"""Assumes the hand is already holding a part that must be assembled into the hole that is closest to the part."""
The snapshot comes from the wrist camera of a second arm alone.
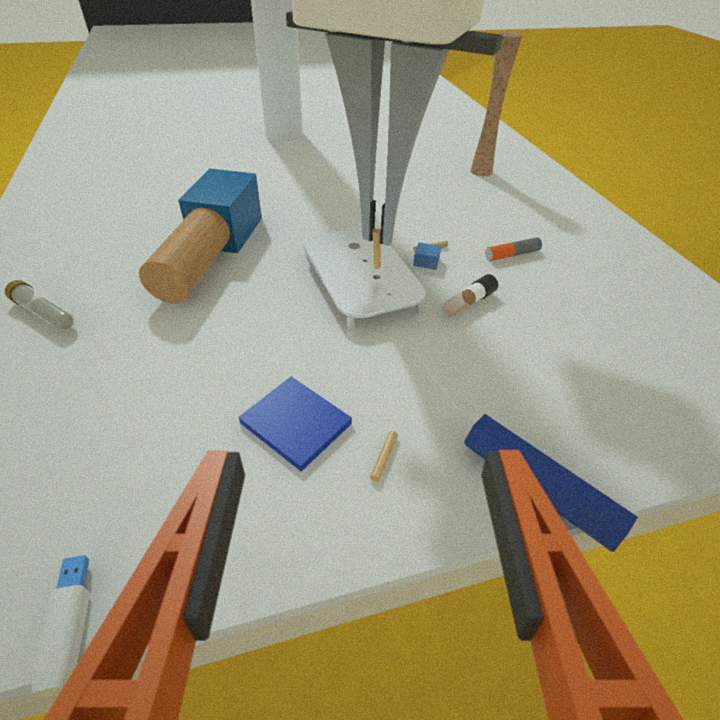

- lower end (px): (377, 266)
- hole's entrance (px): (376, 276)
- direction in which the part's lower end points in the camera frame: [0.03, 0.68, 0.73]
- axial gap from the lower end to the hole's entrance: 7.8 mm
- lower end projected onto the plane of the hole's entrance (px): (376, 276)
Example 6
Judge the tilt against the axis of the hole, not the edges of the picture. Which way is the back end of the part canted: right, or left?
It's canted left.
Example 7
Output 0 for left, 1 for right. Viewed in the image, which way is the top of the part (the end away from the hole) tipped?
0
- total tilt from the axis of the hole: 4°
